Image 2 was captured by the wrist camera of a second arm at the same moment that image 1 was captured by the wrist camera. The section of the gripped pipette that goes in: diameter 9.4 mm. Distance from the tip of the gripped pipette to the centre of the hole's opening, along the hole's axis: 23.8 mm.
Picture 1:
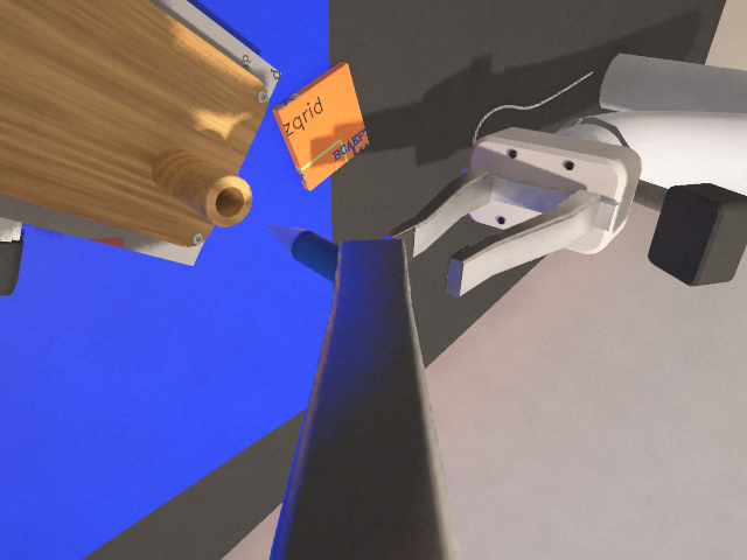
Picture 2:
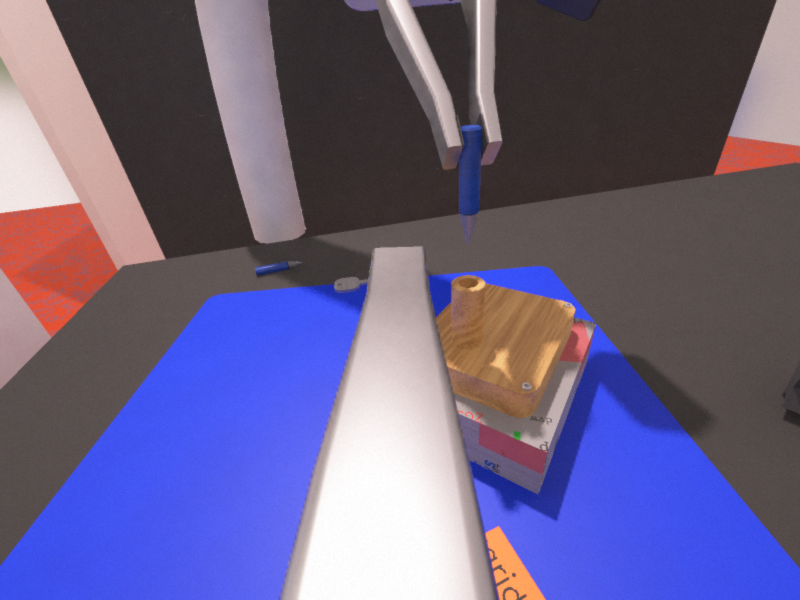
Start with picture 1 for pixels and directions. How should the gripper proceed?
It's lined up and straight, so slide it straight in.
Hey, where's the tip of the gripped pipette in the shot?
(270, 226)
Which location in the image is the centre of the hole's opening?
(230, 202)
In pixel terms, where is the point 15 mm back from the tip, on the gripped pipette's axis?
(300, 243)
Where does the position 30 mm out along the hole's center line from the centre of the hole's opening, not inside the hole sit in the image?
(282, 232)
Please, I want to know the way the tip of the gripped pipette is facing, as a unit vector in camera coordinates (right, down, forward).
[-0.72, -0.40, 0.57]
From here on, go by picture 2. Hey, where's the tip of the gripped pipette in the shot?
(468, 242)
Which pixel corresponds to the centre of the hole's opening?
(468, 282)
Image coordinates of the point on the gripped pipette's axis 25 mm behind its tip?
(469, 194)
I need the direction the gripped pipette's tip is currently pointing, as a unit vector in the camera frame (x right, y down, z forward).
[0.08, 0.84, 0.54]
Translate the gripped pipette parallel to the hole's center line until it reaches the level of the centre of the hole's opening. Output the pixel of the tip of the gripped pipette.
(467, 282)
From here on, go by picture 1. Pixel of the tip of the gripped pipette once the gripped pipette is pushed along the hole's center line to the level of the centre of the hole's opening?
(230, 203)
